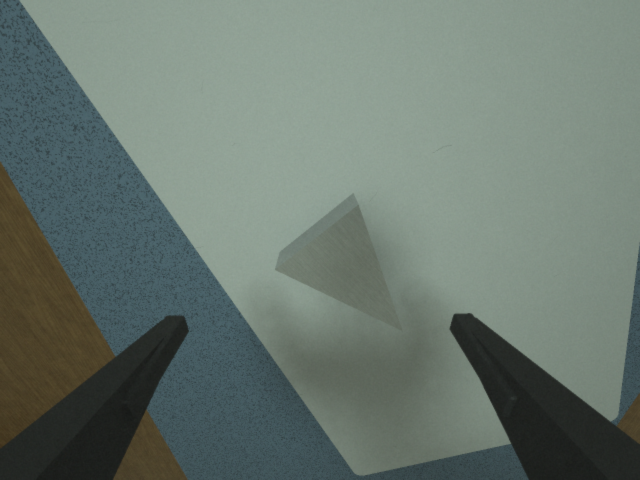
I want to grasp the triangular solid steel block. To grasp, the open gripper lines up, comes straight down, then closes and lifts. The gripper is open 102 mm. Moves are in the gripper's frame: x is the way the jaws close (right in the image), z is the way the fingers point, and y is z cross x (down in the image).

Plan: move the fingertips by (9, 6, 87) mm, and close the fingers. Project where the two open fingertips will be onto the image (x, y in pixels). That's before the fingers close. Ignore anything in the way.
(258, 239) and (405, 238)

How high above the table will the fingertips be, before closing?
13 mm

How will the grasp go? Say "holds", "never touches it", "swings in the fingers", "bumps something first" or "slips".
slips
